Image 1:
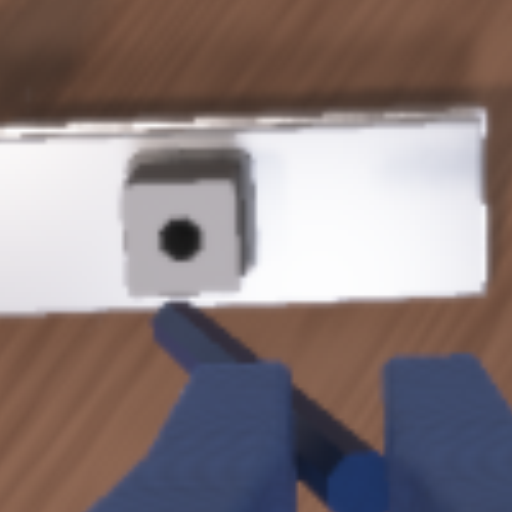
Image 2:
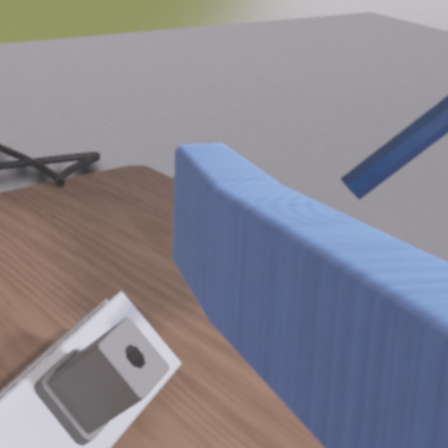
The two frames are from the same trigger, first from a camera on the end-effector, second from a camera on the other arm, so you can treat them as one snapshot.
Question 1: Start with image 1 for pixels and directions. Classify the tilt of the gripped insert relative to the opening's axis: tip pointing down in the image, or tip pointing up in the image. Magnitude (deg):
Down, 1 degree
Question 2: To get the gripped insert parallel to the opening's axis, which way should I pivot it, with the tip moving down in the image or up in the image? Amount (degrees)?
Up, 1 degree
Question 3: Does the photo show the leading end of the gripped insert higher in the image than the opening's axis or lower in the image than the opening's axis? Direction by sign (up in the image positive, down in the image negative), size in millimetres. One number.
+2.9
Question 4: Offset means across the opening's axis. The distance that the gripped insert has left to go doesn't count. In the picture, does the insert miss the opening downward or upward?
It misses upward in the picture.
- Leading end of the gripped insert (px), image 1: (178, 325)
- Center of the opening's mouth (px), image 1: (181, 239)
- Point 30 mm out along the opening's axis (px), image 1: (166, 271)
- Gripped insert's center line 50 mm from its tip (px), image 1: (284, 419)
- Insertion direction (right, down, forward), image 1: [-0.03, -0.29, 0.96]
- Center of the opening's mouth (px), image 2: (135, 356)
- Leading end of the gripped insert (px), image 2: (349, 188)
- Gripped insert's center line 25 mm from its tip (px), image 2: (434, 123)
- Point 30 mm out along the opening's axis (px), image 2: (203, 308)
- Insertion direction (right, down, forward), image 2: [-0.55, 0.56, 0.62]
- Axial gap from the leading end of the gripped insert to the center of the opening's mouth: 83.2 mm
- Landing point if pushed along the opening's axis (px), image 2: (138, 340)
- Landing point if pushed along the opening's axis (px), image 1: (215, 223)
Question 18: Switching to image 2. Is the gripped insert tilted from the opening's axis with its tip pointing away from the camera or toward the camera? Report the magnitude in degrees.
Toward, 17 degrees
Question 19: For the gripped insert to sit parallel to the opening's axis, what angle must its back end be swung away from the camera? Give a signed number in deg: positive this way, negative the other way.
-17
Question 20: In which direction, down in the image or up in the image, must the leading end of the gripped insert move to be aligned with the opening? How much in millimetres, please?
Down, 3.4 mm
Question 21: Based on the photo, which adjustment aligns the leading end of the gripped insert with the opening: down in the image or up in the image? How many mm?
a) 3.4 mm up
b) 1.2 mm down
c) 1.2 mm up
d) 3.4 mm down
d
